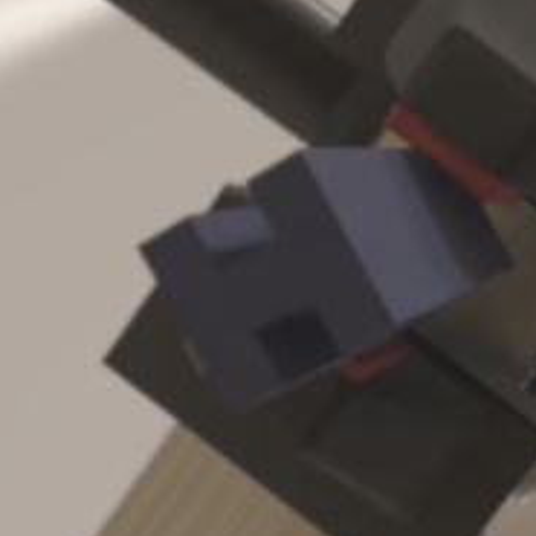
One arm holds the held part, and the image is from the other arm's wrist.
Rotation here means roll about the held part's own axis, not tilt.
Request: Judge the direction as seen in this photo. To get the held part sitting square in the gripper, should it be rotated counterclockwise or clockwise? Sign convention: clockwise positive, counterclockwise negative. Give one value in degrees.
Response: -24
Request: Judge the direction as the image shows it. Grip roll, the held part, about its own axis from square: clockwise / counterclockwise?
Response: Clockwise
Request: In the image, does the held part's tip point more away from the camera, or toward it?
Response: Toward
